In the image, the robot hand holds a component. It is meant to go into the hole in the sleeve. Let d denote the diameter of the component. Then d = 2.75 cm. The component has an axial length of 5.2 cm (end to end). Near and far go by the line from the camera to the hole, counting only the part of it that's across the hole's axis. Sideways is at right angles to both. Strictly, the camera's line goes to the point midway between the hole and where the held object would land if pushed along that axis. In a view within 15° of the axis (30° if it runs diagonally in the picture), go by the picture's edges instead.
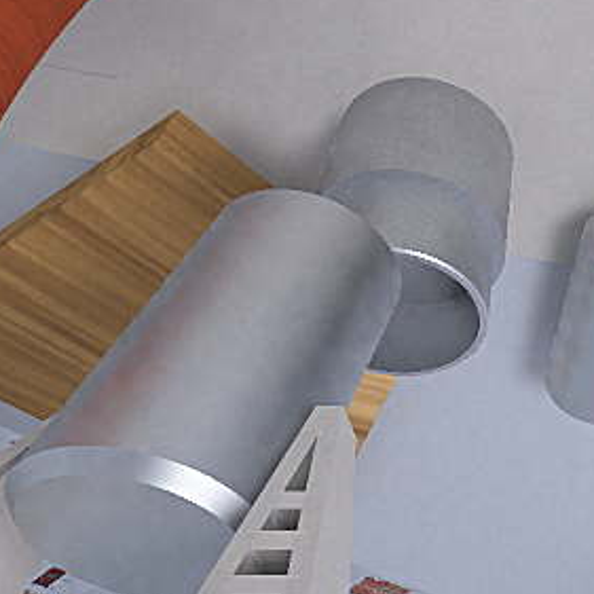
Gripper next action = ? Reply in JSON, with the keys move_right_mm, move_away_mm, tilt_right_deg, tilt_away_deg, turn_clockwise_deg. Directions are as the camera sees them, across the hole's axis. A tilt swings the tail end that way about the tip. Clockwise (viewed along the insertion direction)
{"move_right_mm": 14.0, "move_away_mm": 13.9, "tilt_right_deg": 9, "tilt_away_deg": 1, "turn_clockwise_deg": 0}
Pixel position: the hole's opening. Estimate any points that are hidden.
[394, 317]
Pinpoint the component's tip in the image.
[313, 258]
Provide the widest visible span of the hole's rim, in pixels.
176
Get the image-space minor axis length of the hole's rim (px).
115
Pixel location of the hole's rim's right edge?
[477, 335]
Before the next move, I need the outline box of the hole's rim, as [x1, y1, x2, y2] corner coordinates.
[304, 255, 479, 372]
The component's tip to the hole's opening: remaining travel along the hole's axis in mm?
4.7 mm
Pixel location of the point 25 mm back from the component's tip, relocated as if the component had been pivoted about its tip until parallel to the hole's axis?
[274, 380]
